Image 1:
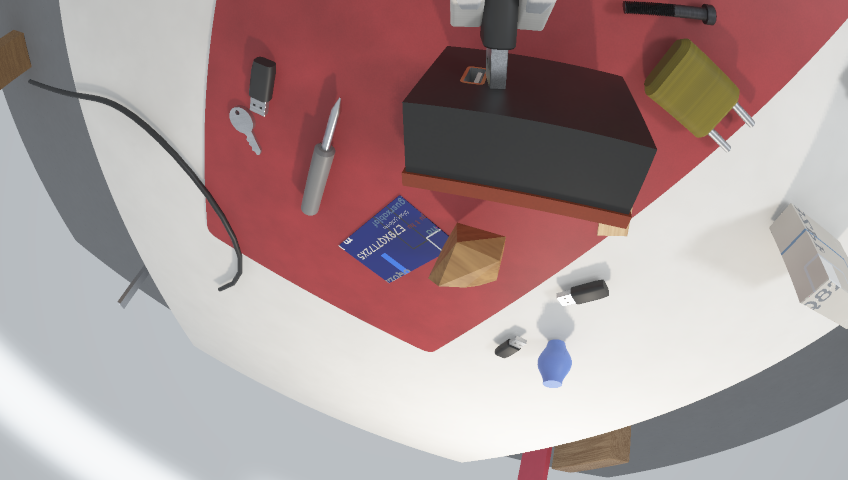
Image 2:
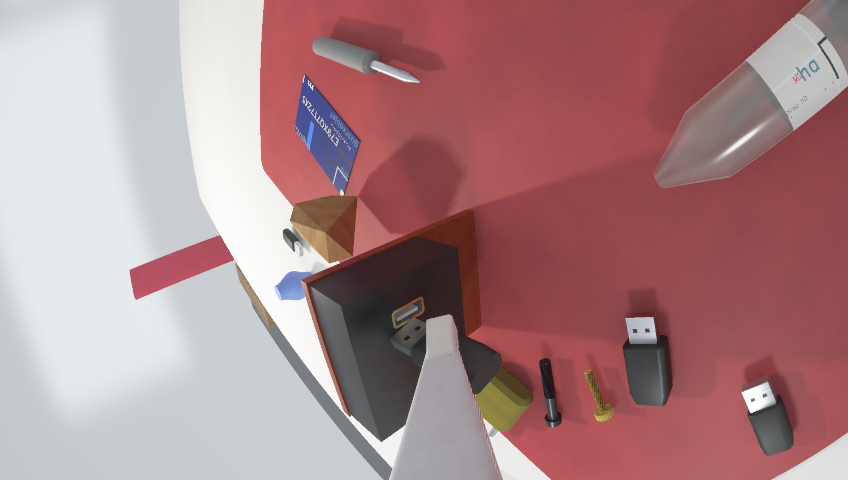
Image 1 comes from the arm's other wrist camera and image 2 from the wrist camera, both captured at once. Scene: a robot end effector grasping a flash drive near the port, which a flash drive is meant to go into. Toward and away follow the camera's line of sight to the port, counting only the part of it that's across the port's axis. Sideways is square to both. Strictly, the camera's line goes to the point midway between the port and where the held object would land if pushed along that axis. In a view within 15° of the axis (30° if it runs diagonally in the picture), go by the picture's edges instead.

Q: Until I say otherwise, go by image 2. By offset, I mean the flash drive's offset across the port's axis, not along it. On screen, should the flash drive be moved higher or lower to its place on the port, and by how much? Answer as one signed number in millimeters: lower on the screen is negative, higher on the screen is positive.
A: +6.9 mm

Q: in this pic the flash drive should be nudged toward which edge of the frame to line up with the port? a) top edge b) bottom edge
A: a

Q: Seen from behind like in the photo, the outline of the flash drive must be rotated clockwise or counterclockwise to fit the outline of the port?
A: clockwise

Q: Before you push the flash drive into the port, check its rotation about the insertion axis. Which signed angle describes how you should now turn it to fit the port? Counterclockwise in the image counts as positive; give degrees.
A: -13°
